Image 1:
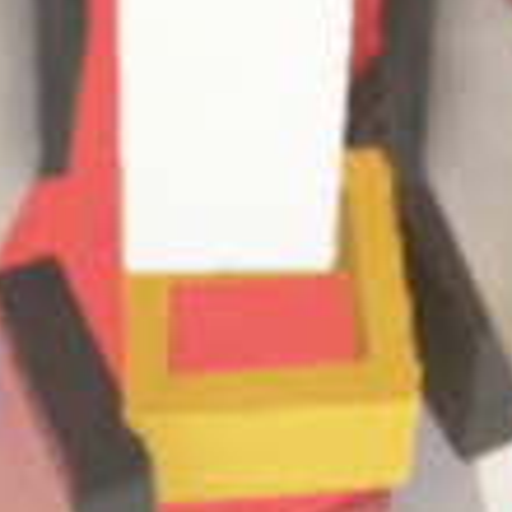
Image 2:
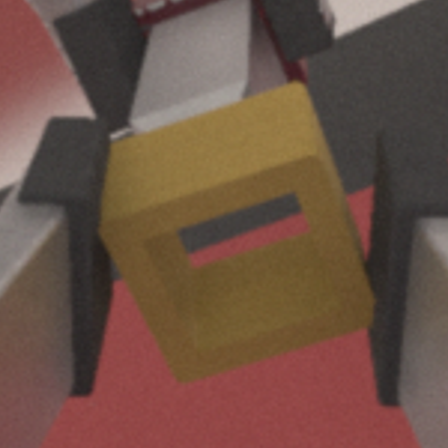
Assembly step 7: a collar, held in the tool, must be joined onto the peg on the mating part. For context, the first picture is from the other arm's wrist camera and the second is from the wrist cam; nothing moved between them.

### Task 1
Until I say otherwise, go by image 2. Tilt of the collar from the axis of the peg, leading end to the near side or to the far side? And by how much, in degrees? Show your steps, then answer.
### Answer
Leading end at (235, 194)
10 mm back along its center line: (240, 241)
If it were straight, that would be at (234, 232)
The difference has a component of 8.6 px to the far side
At about 7.15 px/mm, that's 8.6 / 7.15 = 1.2 mm
Its rear end leans asin(1.2 / 10) = 7° that way, so its leading end points to the near side
Final answer: 7 degrees to the near side

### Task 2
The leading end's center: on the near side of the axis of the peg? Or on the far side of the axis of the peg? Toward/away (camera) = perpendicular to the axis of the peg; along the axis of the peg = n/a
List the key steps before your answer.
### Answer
Image 2: leading end at (235, 194), peg at (211, 160)
Image 1: leading end at (262, 276), peg at (226, 203)
Let g be the gap along the axis, d the offset away from image 2's camera, and s the offset to the right in image 2
s ≈ 3.6 mm
In image 2 it looks 4.1 mm out along the axis: 0.44 g + 0.9 d - 0.02 s = 4.1
In image 1 it looks 6.6 mm out along the axis: 0.65 g - 0.68 d - 0.35 s = 6.6
Solving: g = 11.2 mm, d = -0.8 mm
Final answer: Near side

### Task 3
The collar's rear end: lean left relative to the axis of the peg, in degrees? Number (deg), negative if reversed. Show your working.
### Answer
Leading end at (235, 194)
10 mm back along its center line: (240, 241)
If it were straight, that would be at (234, 232)
The difference has a component of 7.1 px right
At about 8.17 px/mm, that's 7.1 / 8.17 = 0.9 mm
Its rear end leans asin(0.9 / 10) = 5° that way, so its leading end points left
Final answer: -5

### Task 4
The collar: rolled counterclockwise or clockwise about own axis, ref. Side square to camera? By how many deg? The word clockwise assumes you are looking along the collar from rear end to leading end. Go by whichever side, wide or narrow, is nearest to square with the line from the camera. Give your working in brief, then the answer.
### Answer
Across its leading end, its midline runs from (140, 225) to (333, 162)
Square to the camera, that would run from (133, 205) to (337, 183)
So it's rolled about 14° counterclockwise
Final answer: 14 degrees counterclockwise

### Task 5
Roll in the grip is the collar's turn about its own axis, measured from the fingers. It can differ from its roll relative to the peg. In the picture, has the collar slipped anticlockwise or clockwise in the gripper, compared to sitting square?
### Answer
anticlockwise

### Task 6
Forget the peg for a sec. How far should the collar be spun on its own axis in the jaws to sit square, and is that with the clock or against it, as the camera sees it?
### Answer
21 degrees with the clock
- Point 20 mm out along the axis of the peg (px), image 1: (223, 342)
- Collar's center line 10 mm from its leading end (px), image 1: (262, 329)
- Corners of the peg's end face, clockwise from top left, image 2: (146, 135), (239, 102), (274, 186), (184, 216)
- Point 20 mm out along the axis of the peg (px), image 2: (205, 232)
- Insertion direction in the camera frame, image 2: [0.02, -0.39, 0.92]
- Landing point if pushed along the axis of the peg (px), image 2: (237, 156)
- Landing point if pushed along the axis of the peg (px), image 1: (265, 196)
